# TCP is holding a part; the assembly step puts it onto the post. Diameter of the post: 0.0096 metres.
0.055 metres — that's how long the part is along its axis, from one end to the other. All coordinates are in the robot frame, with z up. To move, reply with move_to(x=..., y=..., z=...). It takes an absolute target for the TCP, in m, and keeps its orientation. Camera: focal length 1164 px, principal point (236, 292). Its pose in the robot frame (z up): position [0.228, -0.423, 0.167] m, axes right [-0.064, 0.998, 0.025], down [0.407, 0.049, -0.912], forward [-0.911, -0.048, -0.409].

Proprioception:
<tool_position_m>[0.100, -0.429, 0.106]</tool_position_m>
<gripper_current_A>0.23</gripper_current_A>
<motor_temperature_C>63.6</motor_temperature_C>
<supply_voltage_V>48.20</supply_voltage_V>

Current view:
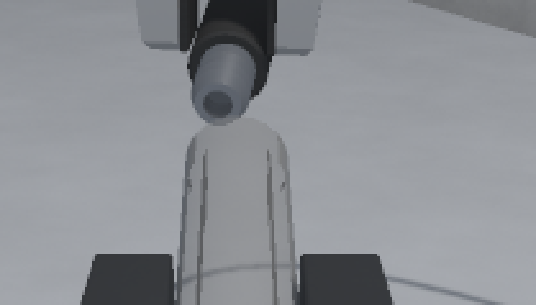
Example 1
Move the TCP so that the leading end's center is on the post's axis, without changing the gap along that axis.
move_to(x=0.100, y=-0.434, z=0.106)
